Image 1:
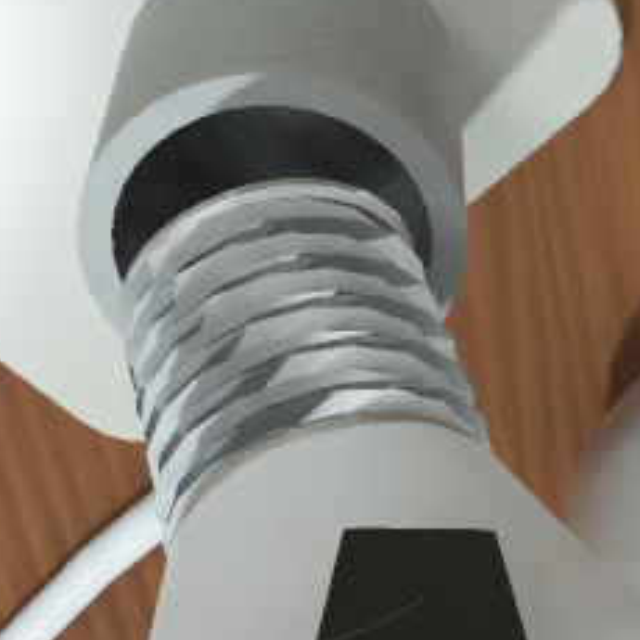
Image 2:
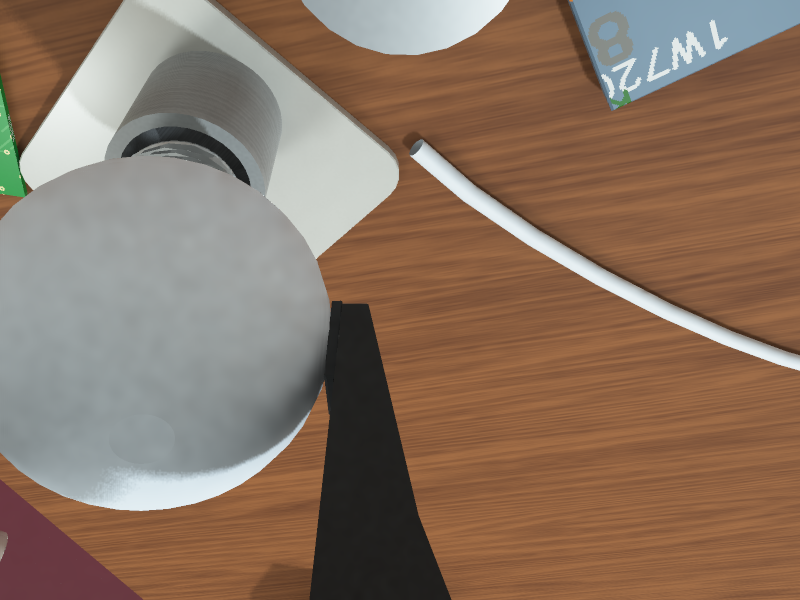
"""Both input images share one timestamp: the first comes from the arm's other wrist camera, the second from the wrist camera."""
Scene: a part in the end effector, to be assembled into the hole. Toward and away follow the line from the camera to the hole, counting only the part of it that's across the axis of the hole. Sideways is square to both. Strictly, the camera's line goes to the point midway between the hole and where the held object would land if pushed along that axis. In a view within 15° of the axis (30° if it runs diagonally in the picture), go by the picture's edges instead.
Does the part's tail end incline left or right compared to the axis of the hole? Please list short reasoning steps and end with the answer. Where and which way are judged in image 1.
Leading end at (267, 280)
20 mm back along its center line: (322, 472)
If it were straight, that would be at (250, 434)
The difference has a component of 77.0 px right
At about 13.35 px/mm, that's 77.0 / 13.35 = 5.8 mm
Its tail end leans asin(5.8 / 20) = 17° that way, so its leading end points left
Answer: Right
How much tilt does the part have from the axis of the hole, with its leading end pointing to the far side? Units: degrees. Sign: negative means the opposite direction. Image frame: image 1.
-12
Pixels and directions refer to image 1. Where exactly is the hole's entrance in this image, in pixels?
(272, 245)
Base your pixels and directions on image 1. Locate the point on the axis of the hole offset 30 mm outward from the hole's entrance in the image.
(247, 475)
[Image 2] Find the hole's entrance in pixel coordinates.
(186, 184)
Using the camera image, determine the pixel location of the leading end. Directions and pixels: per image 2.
(180, 199)
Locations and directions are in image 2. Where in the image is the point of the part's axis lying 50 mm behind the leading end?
(162, 313)
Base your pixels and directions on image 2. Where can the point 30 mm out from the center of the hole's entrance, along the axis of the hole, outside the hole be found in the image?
(148, 278)
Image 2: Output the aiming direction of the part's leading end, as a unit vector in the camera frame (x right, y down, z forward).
[-0.23, -0.46, 0.86]
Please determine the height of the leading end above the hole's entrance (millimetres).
5.3 mm
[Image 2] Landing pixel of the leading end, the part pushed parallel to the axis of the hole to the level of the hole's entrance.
(186, 184)
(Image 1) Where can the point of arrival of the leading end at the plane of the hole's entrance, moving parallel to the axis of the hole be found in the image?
(271, 245)
